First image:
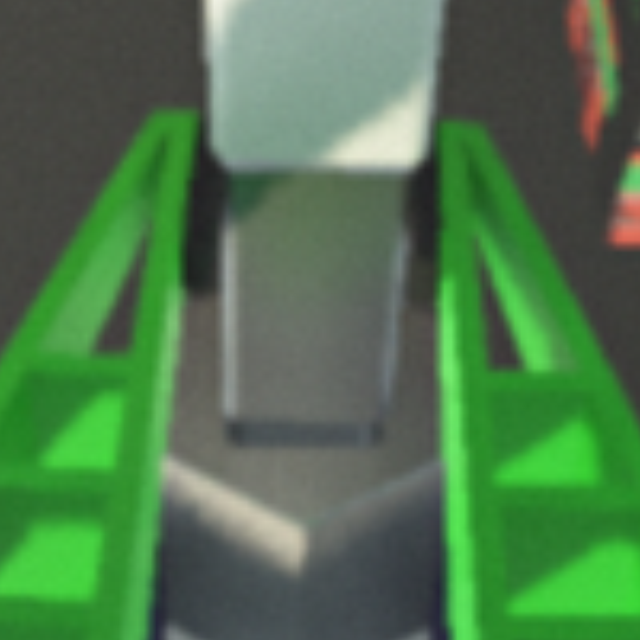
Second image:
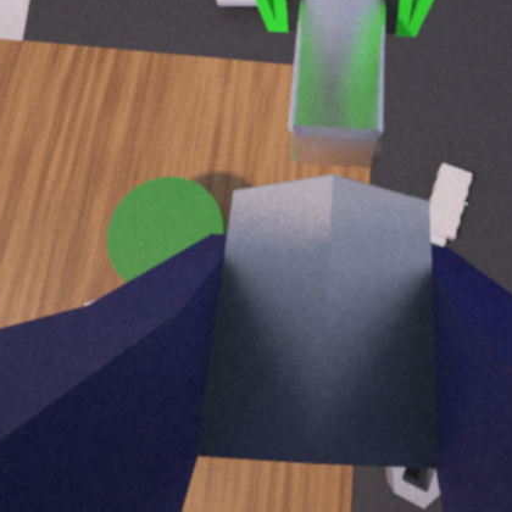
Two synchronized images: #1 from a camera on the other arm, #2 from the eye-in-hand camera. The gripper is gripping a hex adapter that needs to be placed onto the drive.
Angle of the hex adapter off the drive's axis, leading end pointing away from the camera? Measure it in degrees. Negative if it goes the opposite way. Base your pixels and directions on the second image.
+2
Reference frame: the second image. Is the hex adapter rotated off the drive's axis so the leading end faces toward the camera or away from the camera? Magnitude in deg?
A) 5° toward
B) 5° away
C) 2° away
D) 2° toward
C
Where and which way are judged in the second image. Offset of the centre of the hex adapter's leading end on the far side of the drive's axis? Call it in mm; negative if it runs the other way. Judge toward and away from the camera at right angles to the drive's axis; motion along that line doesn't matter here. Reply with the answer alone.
+3.1
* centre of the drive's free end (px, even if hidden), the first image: (306, 361)
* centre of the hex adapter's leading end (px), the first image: (303, 384)
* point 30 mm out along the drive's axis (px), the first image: (299, 545)
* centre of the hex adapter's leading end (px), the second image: (330, 212)
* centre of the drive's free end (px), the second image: (334, 152)
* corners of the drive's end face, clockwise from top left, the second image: (294, 134), (376, 139), (370, 167), (297, 163)
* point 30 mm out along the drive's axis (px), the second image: (321, 394)
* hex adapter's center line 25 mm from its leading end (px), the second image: (319, 420)
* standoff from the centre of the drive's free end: 7.7 mm
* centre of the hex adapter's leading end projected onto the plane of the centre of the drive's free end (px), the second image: (333, 160)
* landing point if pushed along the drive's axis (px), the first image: (306, 331)
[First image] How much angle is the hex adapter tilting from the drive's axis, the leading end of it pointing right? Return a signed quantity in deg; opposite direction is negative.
0
